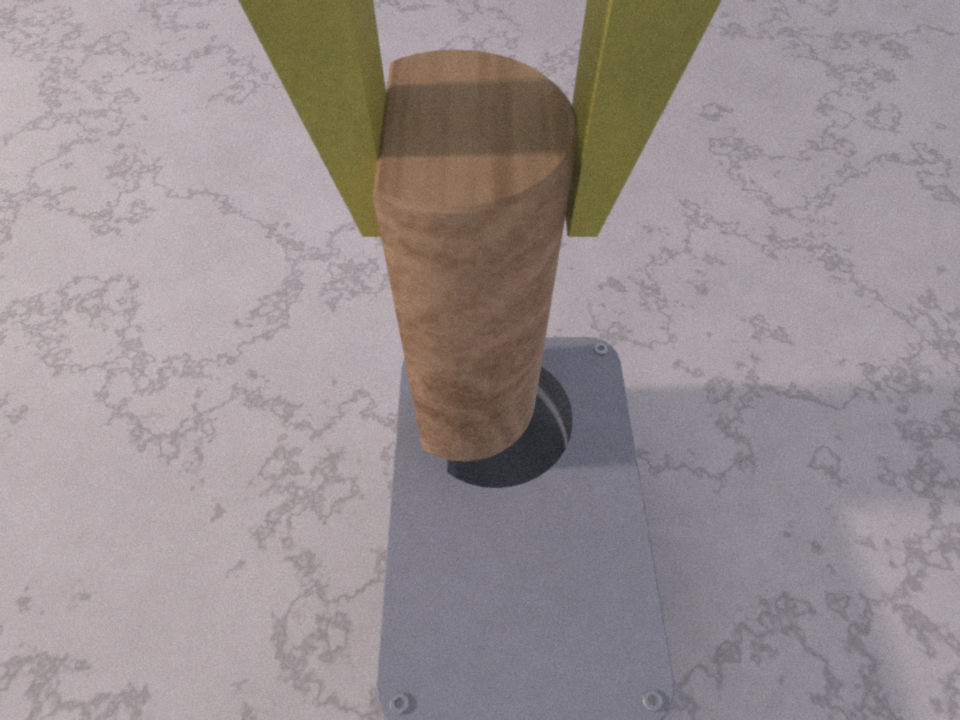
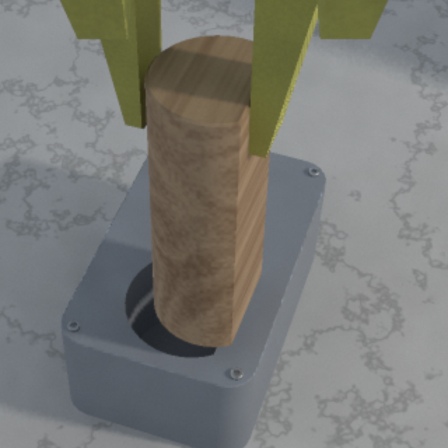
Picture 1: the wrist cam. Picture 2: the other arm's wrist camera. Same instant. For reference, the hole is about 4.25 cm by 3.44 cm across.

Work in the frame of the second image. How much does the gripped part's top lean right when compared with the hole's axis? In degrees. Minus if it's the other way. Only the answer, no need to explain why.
-1
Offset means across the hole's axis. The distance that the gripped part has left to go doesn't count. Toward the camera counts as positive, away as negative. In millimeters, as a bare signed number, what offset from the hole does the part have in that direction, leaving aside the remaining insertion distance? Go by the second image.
4.4
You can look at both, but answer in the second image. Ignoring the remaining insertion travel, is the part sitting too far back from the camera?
No.
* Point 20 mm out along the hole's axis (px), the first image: [494, 376]
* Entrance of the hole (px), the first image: [495, 416]
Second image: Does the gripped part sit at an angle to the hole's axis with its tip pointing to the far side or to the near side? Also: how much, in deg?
3° to the near side
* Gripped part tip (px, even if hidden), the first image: [465, 397]
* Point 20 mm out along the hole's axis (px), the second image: [192, 263]
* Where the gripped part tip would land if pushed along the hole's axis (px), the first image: [466, 410]
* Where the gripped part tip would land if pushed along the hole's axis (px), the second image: [213, 314]
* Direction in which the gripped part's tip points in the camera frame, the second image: [-0.02, 0.69, 0.73]
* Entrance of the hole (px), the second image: [191, 302]
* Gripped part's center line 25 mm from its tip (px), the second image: [215, 245]
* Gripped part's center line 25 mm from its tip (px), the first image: [462, 346]
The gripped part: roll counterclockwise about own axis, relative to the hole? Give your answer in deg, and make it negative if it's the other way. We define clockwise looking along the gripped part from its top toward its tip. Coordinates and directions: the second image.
0
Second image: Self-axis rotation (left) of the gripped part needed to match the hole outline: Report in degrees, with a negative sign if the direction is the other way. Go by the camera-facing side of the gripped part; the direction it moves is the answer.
0
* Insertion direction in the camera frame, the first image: [0.03, 0.57, 0.82]
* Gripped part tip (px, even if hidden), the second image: [214, 301]
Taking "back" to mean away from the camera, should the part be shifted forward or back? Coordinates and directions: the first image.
forward
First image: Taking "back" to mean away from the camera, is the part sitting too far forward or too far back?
too far back
